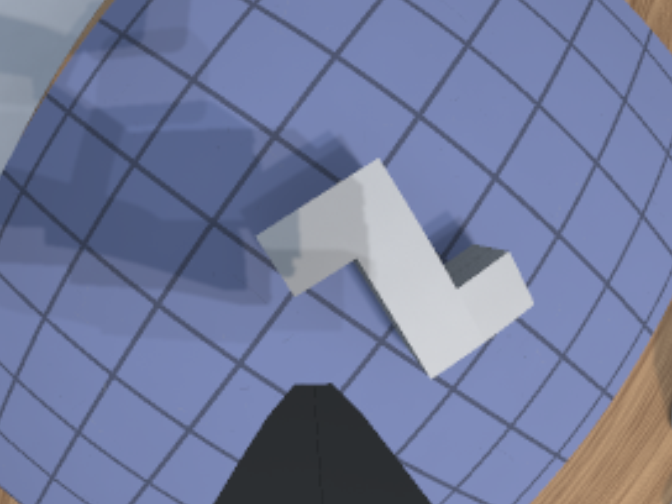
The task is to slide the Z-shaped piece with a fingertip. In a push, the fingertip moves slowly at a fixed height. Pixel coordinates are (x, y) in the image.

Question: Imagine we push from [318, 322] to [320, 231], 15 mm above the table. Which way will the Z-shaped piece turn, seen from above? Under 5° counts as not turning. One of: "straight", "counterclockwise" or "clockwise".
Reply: clockwise
